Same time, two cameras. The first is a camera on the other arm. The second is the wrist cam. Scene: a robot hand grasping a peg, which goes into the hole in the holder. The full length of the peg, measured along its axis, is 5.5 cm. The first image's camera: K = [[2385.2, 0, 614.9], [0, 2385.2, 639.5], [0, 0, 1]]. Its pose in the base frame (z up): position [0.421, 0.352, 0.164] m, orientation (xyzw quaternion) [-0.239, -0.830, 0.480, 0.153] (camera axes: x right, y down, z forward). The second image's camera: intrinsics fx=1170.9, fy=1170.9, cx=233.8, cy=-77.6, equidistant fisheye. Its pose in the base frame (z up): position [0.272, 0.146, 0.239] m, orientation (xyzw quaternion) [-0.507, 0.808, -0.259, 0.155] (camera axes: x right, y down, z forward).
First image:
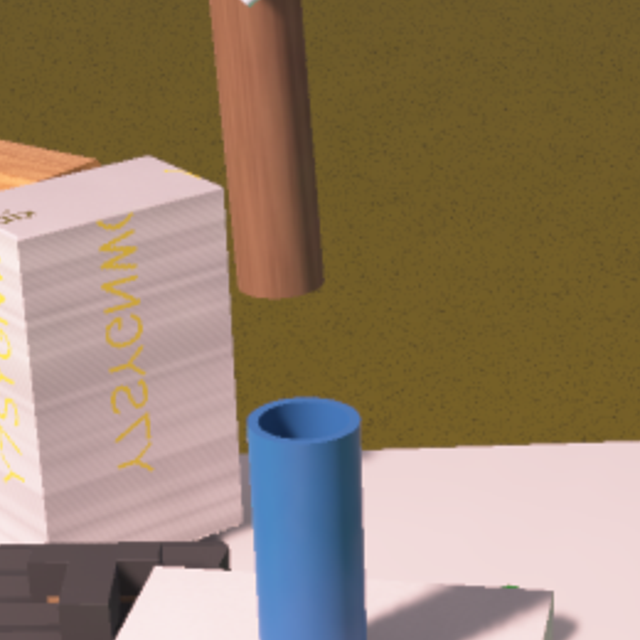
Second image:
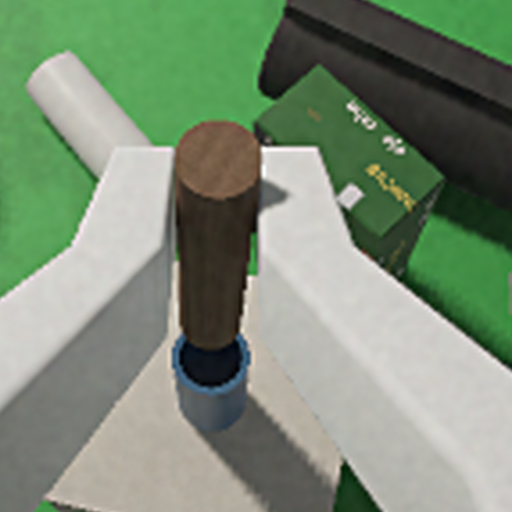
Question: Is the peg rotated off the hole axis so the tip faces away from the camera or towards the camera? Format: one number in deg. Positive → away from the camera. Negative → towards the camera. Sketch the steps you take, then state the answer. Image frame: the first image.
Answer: If it were straight, the peg would be seen about 69° from end-on
It's seen about 70° from end-on
Its tail end leans 70 - 69 = 1° away from the camera, so its tip points towards the camera
Answer: -1
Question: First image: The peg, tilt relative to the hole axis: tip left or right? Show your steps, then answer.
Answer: Tip at [281, 283]
30 mm back along its center line: [256, 7]
If it were straight, that would be at [268, 8]
The difference has a component of 12.3 px left
At about 9.78 px/mm, that's 12.3 / 9.78 = 1.3 mm
Its tail end leans asin(1.3 / 30) = 2° that way, so its tip points right
Answer: Right
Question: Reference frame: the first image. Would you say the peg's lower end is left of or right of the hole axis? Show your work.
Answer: Tip at [281, 283], hole at [303, 420]
Gap along the axis ≈ 16.4 mm
Pushed straight in, it lands at [287, 420]
Its miss has a component of 16.1 px left
Scale that way ≈ 8.94 px/mm
Offset = 16.1 / 8.94 = 1.8 mm
Answer: Left
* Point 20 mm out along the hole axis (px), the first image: [296, 251]
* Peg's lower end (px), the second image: [210, 319]
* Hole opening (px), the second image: [210, 357]
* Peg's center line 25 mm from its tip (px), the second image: [213, 260]
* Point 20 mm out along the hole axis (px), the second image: [210, 324]
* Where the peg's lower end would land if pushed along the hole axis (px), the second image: [210, 346]
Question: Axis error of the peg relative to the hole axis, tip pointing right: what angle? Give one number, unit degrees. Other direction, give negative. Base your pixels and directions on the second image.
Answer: -1
